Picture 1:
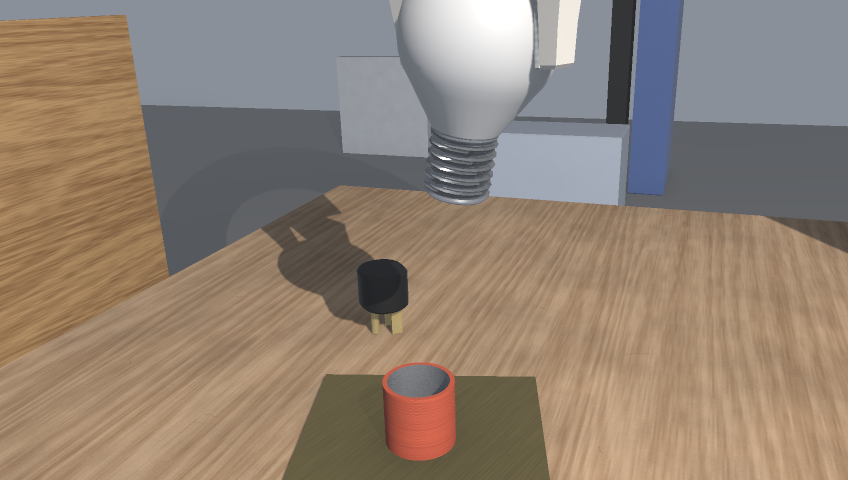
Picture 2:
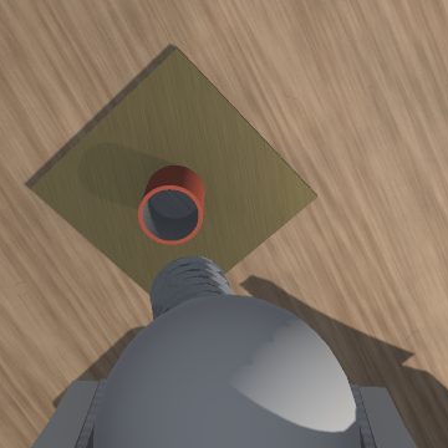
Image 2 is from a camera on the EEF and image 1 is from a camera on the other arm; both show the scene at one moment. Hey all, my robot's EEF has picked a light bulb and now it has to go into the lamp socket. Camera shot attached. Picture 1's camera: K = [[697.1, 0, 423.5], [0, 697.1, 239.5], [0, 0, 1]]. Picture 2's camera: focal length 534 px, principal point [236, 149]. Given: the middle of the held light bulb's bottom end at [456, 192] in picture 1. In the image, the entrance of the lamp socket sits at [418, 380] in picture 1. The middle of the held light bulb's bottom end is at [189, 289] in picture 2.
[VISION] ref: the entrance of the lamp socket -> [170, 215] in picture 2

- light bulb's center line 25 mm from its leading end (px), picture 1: [465, 130]
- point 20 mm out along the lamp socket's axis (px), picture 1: [416, 338]
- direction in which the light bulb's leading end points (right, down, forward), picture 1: [-0.11, 0.89, 0.45]
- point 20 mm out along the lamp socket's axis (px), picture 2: [166, 234]
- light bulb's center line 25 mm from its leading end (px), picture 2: [201, 335]
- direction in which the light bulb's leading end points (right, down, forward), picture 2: [-0.22, -0.27, 0.94]
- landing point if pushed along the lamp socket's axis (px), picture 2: [198, 193]
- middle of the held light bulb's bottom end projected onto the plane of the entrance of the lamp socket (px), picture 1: [459, 382]
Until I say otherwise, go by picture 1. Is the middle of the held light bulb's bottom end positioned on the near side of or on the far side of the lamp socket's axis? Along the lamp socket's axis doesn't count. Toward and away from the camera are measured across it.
near side
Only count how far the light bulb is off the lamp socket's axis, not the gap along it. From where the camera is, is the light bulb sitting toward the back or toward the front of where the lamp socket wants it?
front
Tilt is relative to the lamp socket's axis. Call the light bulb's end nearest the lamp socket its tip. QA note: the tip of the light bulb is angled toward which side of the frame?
Left
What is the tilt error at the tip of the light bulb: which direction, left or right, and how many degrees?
Left, 8°
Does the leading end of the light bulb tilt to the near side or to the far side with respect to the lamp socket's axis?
far side
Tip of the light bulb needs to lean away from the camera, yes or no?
No
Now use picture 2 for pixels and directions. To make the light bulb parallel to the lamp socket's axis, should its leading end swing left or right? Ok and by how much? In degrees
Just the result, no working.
11° right
